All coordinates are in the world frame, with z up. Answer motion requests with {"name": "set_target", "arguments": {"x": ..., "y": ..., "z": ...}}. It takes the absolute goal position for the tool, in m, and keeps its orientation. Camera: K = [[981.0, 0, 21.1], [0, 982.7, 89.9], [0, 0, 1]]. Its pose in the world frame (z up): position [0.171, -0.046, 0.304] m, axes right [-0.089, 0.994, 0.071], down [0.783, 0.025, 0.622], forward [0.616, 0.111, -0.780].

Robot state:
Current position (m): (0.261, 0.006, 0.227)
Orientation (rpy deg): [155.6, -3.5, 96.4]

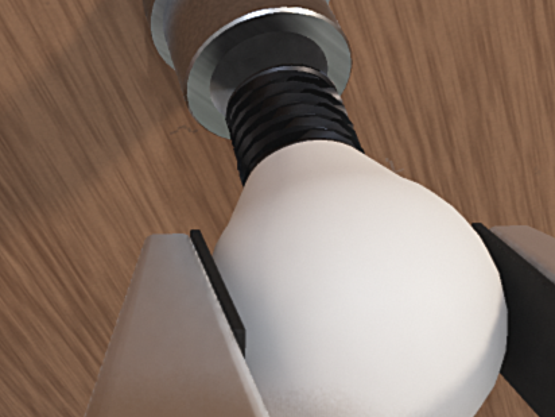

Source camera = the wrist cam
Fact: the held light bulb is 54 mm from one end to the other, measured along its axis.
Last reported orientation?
[155.6, -3.5, 96.4]
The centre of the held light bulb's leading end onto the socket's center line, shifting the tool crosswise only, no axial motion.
{"name": "set_target", "arguments": {"x": 0.261, "y": 0.006, "z": 0.227}}
